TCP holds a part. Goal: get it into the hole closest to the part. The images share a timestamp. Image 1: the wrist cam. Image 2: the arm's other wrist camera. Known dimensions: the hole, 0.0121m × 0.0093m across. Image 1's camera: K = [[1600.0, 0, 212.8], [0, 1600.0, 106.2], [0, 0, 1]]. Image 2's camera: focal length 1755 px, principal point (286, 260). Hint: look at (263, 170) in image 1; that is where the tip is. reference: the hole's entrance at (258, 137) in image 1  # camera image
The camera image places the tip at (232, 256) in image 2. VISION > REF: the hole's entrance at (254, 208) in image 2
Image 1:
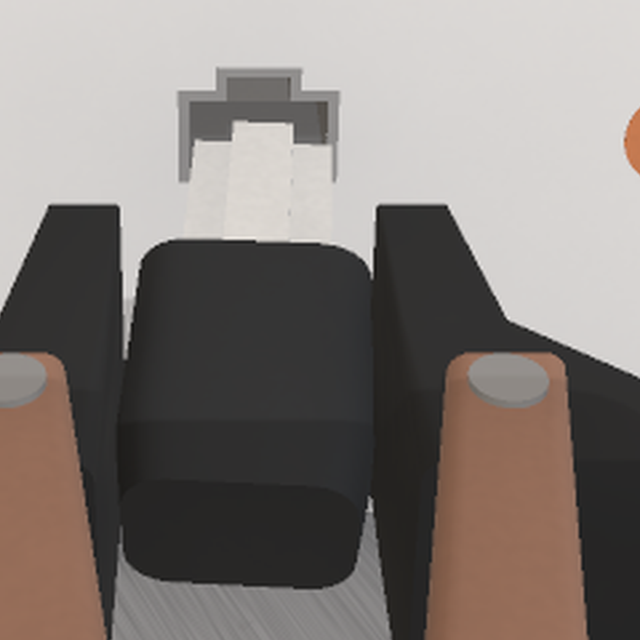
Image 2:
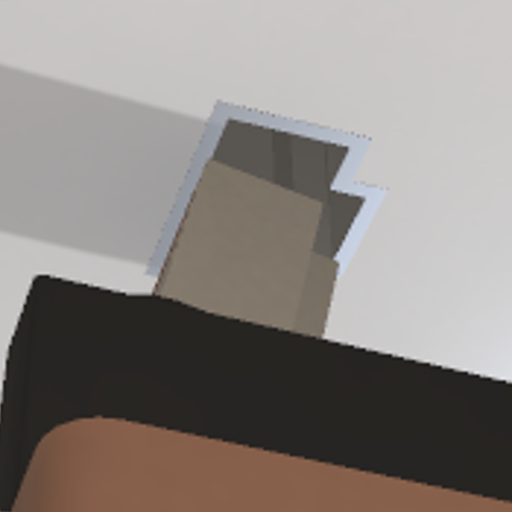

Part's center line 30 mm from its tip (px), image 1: (245, 445)
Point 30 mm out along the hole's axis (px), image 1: (269, 326)
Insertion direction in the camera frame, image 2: [-0.03, -0.71, 0.70]
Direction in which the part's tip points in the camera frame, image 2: [0.16, -0.60, 0.78]
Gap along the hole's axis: 3.9 mm
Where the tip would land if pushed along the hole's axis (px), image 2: (231, 207)
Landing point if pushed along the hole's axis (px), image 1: (261, 150)
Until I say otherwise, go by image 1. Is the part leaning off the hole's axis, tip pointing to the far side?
No
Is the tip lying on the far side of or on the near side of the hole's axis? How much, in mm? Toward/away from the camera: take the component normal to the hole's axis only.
Far side, 1.3 mm
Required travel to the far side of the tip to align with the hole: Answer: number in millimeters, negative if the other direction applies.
-1.3
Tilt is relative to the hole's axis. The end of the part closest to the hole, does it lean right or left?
It leans right.
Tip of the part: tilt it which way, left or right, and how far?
5° to the left
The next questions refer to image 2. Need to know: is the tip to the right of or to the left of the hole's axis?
Left
